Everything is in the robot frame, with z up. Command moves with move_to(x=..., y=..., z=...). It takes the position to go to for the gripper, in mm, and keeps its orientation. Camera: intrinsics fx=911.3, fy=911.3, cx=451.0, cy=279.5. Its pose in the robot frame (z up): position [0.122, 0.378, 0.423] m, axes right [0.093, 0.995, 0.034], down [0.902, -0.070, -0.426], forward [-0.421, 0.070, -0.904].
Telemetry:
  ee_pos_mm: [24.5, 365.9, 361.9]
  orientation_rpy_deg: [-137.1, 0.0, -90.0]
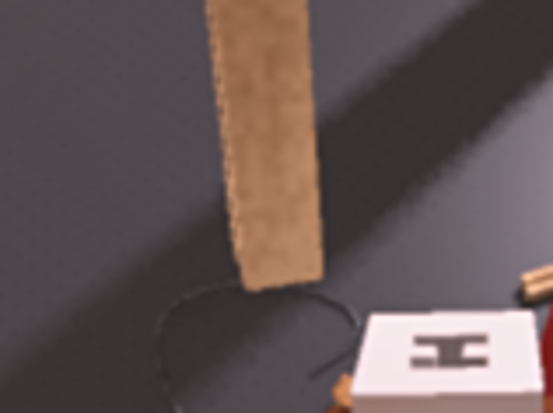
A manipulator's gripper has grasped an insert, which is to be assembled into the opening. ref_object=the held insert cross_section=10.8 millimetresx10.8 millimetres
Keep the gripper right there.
move_to(x=24.5, y=365.9, z=361.9)
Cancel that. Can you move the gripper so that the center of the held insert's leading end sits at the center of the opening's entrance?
move_to(x=37.8, y=389.7, z=358.1)
